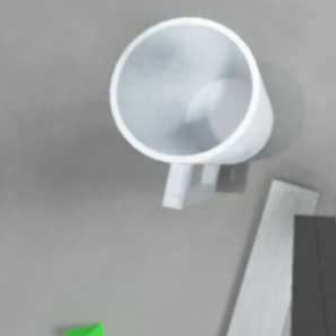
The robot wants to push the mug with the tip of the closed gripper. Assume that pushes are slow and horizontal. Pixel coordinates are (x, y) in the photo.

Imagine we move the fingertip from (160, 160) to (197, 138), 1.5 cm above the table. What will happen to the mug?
It slides along with almost no turn.
